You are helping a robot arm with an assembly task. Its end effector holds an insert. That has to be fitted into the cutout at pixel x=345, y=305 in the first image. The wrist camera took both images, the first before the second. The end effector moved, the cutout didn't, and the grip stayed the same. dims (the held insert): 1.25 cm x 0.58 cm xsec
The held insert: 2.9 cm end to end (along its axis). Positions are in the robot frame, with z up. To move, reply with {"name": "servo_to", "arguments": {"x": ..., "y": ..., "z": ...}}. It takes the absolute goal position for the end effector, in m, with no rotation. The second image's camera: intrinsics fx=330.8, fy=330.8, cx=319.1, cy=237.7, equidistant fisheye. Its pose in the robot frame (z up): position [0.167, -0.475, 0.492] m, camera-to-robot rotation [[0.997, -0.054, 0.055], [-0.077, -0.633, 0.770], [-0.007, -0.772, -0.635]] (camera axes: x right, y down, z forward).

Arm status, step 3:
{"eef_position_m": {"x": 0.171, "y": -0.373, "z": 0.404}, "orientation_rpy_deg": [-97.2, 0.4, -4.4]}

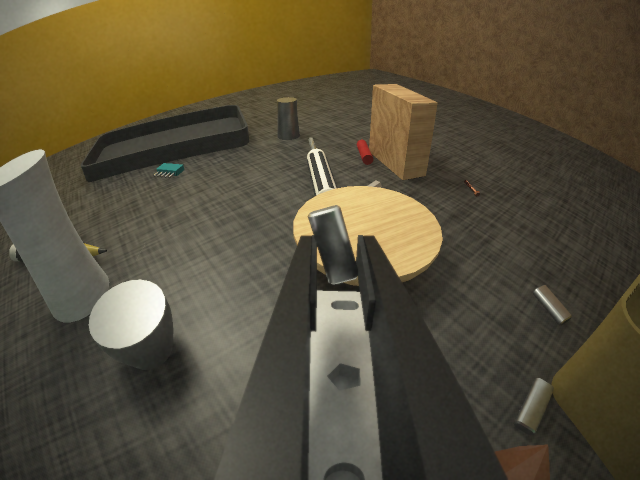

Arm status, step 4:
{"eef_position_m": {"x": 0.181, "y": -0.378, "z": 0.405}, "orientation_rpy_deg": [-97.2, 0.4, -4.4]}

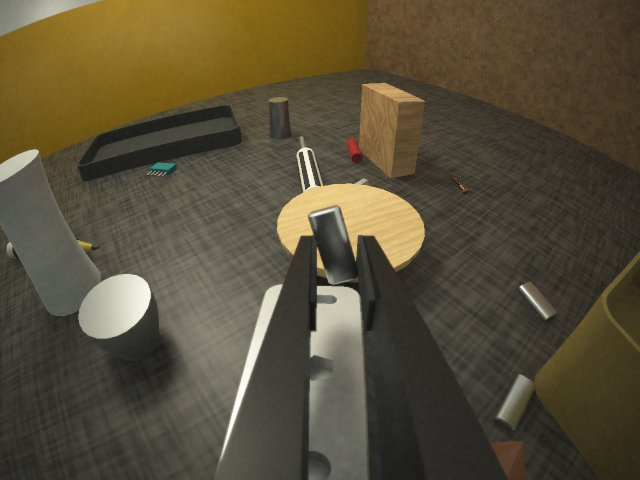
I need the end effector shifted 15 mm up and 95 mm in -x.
{"name": "servo_to", "arguments": {"x": 0.086, "y": -0.378, "z": 0.420}}
